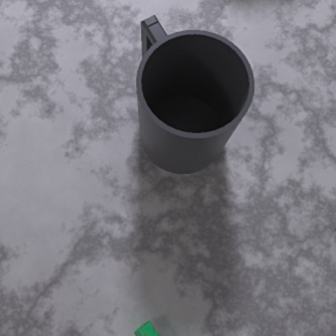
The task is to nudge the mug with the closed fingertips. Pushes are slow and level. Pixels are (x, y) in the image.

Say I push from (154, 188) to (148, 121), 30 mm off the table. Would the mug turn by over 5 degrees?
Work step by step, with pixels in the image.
In the image, it goes mostly up.
The center of mass is at (182, 108). Projected to the push's height, it's at (181, 115).
The push's line passes left of the center of mass.
Pushing up, left of the center of mass, turns it clockwise.
Answer: Yes
